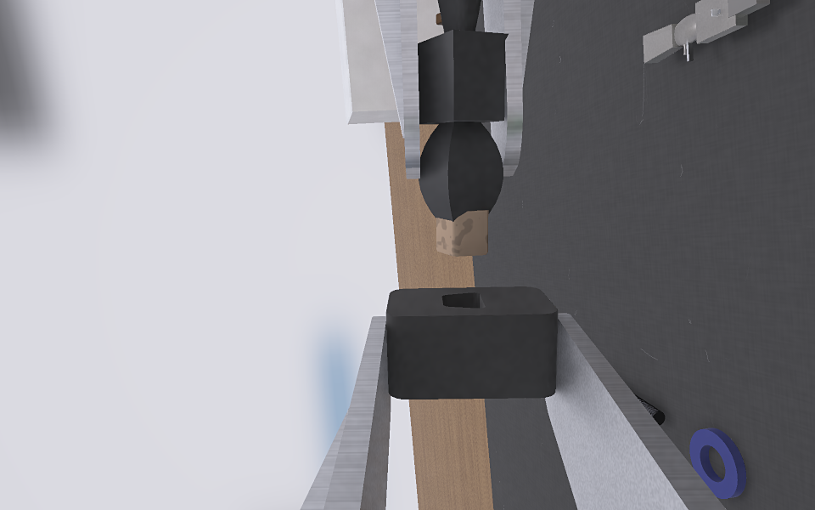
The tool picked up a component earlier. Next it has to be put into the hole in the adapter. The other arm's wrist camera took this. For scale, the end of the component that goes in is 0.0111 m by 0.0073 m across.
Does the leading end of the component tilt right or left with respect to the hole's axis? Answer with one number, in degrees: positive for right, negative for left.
0
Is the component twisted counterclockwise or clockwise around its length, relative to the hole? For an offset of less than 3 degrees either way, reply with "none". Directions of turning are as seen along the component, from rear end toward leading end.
Counterclockwise
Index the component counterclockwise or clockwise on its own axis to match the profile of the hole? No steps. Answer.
Clockwise
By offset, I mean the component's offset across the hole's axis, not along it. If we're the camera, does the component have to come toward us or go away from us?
toward us
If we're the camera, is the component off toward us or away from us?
away from us
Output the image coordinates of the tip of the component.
(459, 252)
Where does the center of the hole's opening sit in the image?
(462, 300)
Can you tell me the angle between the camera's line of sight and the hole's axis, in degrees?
75
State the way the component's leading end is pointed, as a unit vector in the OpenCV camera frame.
[0.02, 0.98, 0.19]
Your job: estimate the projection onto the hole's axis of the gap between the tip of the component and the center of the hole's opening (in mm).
8.6
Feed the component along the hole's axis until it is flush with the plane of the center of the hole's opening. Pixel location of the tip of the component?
(459, 292)
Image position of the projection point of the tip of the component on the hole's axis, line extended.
(462, 257)
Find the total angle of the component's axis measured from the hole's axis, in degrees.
0
